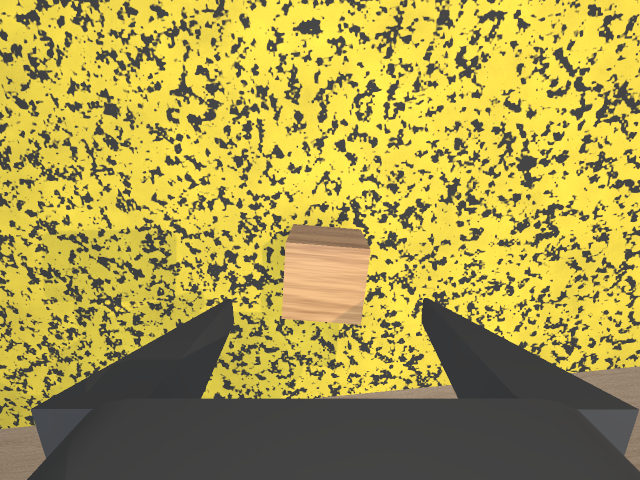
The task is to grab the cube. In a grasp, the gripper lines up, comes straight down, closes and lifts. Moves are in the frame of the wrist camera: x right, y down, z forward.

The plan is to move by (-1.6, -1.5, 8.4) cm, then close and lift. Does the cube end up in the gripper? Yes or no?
Yes

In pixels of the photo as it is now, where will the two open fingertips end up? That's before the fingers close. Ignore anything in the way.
(242, 269) and (368, 268)

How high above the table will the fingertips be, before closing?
2.1 cm
